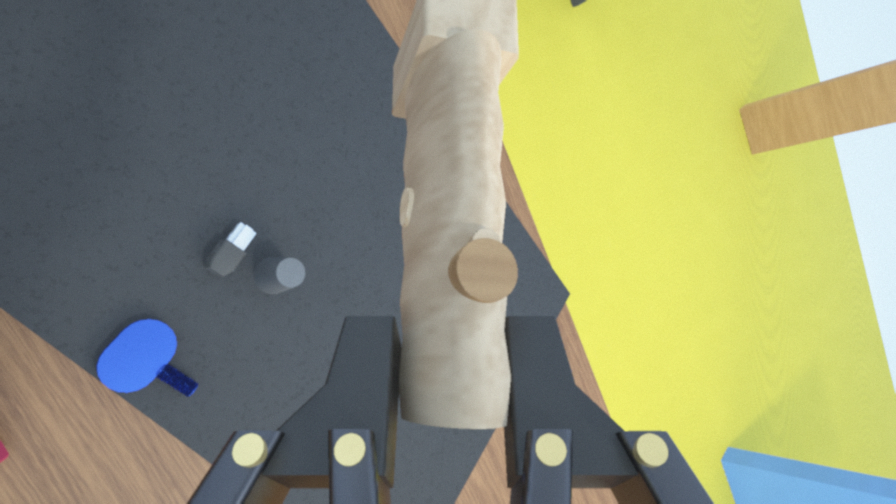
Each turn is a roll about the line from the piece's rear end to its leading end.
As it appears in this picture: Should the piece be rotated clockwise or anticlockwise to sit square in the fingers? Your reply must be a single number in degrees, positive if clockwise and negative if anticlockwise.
-18
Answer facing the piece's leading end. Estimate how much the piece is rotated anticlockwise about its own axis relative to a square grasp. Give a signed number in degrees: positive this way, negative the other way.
+18
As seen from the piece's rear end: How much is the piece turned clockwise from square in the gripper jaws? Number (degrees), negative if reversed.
+18
